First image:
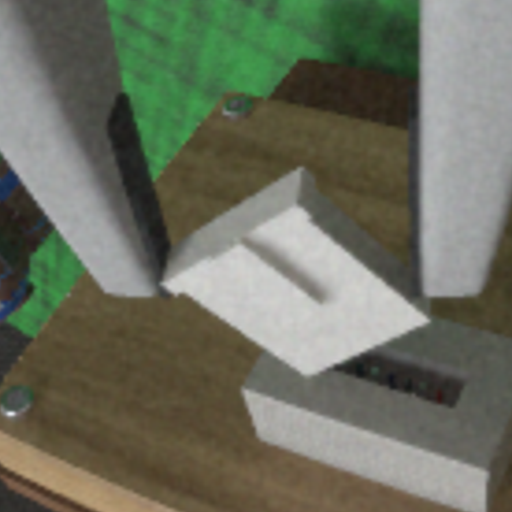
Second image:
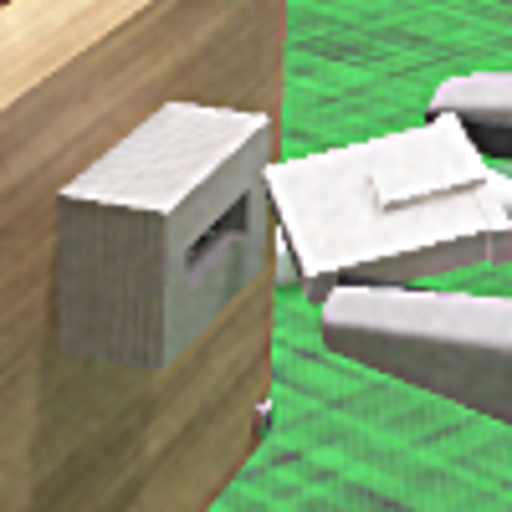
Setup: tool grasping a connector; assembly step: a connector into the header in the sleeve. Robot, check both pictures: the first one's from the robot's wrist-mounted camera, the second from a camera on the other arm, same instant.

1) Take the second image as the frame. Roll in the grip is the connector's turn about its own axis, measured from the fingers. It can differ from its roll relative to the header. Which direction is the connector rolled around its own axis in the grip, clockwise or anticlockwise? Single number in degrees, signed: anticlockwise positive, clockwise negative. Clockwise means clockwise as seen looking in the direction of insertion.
0
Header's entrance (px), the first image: x=390, y=367
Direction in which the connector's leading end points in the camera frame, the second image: [-0.97, 0.25, -0.04]
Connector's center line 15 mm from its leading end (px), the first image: x=272, y=261
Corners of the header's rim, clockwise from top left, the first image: x=330, y=329, x=470, y=372, x=454, y=409, x=310, y=362
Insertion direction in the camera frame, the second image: [-0.92, -0.20, 0.34]
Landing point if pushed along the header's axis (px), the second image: x=224, y=226
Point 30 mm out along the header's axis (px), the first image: x=366, y=177
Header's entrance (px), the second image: x=218, y=240

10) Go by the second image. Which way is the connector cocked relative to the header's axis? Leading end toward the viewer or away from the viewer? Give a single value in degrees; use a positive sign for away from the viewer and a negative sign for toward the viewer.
-26

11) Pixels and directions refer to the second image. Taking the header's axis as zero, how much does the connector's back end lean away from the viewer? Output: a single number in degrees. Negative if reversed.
26
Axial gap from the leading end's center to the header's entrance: 6.8 mm
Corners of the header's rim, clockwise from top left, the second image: x=187, y=247, x=248, y=188, x=247, y=233, x=186, y=294

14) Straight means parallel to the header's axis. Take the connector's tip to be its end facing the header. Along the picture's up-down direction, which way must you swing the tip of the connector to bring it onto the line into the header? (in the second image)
Upward

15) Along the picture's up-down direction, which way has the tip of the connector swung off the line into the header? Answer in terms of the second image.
Downward
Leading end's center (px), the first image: x=368, y=334
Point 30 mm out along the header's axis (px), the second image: x=498, y=287

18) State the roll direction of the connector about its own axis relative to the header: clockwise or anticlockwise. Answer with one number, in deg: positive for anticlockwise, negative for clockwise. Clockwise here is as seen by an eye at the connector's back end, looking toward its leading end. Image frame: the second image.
22

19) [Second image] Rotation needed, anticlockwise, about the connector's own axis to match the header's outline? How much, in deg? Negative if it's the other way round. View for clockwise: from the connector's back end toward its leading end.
-22

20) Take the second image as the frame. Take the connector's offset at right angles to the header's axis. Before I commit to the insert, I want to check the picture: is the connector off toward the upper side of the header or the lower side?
It's off toward the upper side in the picture.

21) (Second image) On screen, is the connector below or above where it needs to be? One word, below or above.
above
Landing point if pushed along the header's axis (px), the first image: x=373, y=370
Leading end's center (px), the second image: x=285, y=236

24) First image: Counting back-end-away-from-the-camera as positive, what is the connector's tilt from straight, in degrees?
6 degrees

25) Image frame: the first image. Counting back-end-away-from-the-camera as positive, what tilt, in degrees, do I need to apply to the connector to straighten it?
-6 degrees
